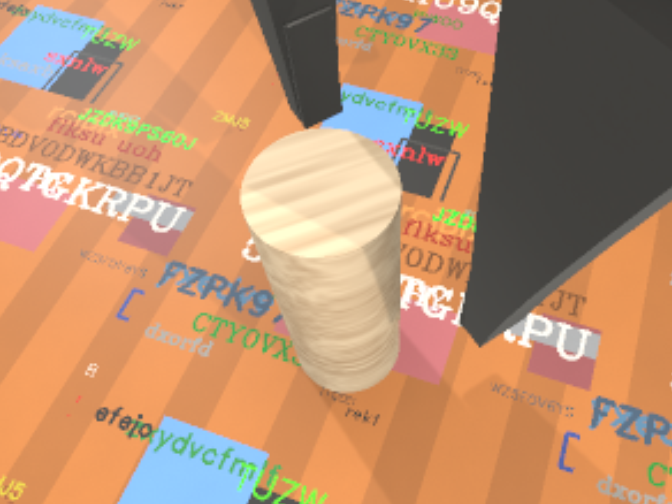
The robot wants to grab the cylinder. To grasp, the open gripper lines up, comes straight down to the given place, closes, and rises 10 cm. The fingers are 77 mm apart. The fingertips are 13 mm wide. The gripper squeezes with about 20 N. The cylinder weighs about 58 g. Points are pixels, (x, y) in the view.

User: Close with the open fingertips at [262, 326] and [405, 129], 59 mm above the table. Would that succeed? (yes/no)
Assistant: yes
